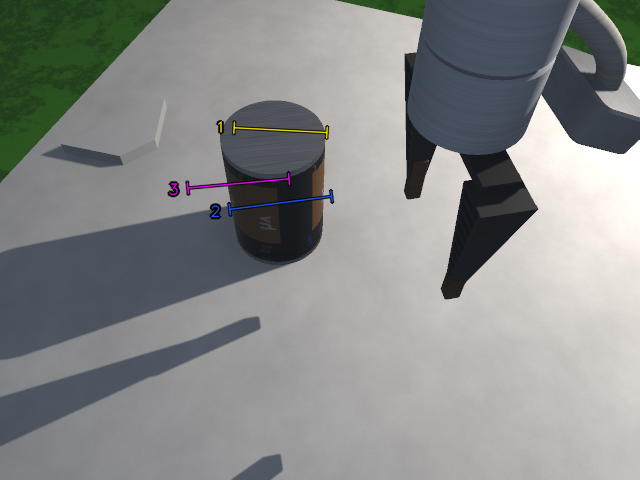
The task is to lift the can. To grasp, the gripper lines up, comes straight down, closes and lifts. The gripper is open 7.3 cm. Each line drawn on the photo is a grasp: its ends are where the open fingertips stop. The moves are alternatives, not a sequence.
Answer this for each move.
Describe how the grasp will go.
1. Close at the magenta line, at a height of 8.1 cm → A finger hits the can on the way in.
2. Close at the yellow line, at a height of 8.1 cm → It slips out as the fingers close.
